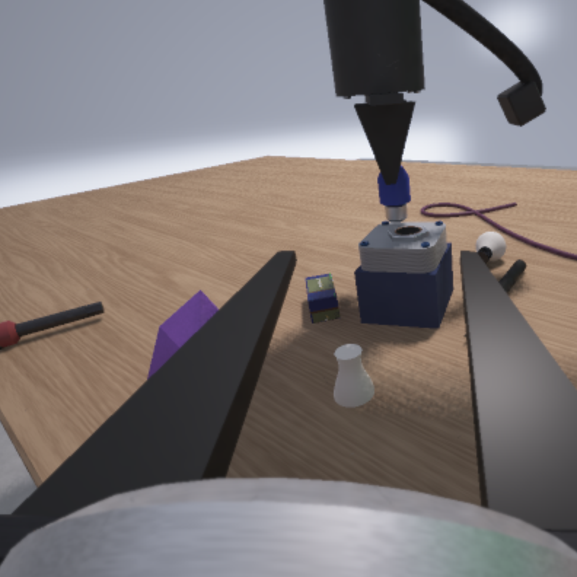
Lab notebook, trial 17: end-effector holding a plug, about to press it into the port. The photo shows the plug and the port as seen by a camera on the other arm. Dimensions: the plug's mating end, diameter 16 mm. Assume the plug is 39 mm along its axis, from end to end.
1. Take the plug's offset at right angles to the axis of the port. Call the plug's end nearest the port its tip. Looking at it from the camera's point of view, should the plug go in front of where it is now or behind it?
front
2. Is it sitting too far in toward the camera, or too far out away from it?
Too far out away from it
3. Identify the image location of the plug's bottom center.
(397,220)
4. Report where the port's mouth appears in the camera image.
(408,230)
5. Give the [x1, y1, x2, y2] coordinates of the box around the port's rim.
[396, 226, 420, 234]
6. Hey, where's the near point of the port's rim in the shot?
(408,234)
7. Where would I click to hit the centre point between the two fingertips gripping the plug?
(388,179)
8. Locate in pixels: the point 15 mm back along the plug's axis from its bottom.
(395,200)
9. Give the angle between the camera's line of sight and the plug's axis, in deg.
73
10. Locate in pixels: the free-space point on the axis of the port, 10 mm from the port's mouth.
(407,216)
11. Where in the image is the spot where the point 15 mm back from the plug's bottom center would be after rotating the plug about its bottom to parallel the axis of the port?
(395,200)
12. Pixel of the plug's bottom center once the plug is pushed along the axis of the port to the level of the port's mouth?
(397,220)
